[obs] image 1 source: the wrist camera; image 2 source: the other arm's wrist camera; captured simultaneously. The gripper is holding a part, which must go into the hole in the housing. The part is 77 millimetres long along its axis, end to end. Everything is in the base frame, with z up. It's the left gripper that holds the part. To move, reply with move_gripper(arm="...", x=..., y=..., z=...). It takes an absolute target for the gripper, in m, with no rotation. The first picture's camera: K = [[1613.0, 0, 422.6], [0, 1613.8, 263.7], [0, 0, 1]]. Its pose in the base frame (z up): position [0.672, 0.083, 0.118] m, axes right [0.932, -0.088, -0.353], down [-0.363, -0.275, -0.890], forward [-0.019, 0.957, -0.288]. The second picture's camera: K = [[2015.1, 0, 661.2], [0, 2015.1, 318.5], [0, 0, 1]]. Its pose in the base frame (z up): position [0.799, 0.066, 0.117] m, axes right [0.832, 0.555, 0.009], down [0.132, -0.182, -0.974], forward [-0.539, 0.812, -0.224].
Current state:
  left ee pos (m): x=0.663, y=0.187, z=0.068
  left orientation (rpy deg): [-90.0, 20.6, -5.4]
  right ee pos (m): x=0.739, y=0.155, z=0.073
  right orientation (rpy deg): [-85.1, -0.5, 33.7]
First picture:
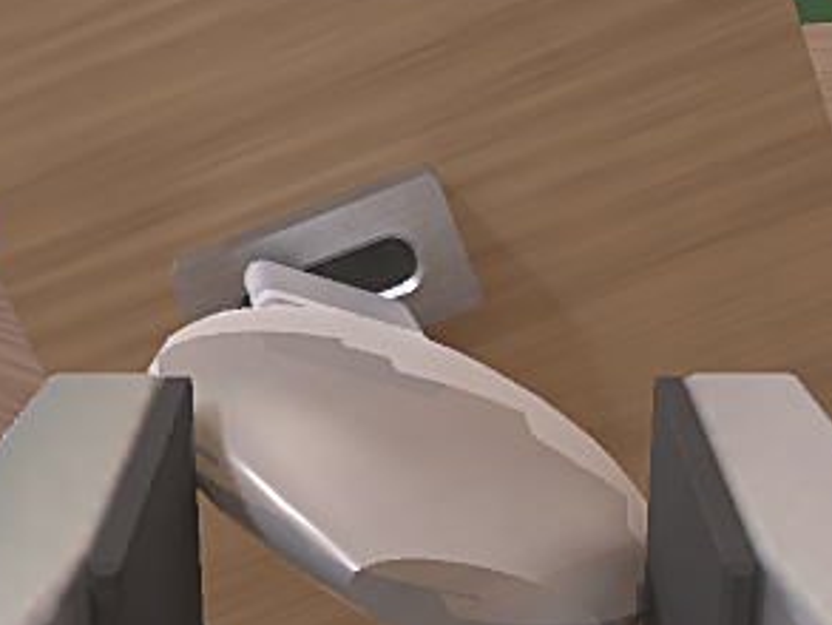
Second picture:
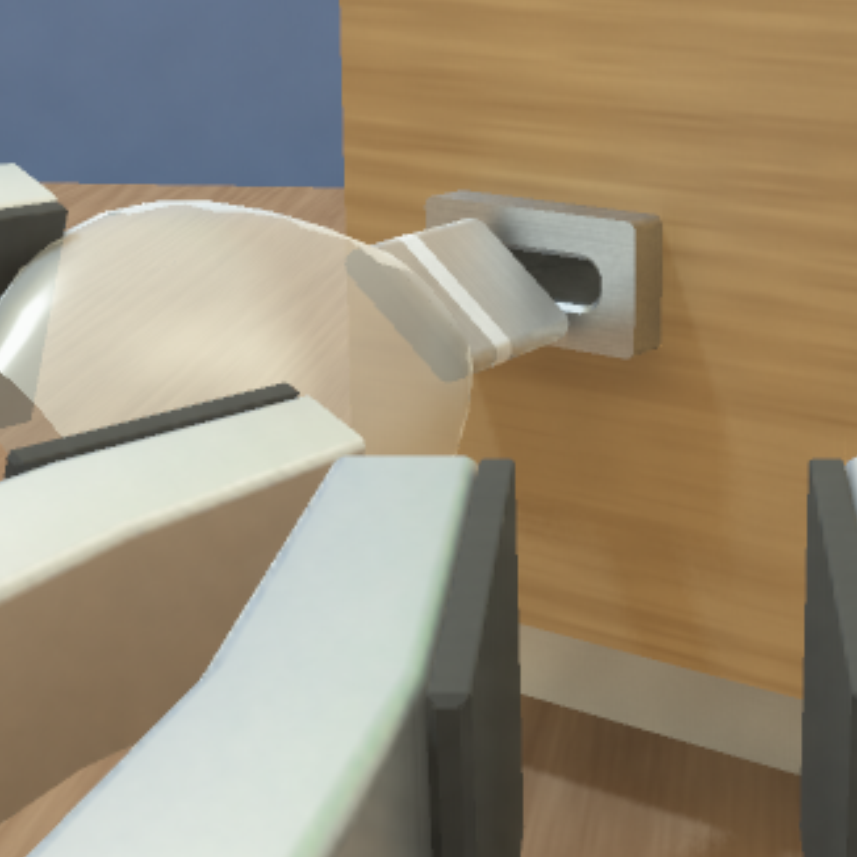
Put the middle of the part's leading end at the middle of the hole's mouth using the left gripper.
move_gripper(arm="left", x=0.663, y=0.189, z=0.068)
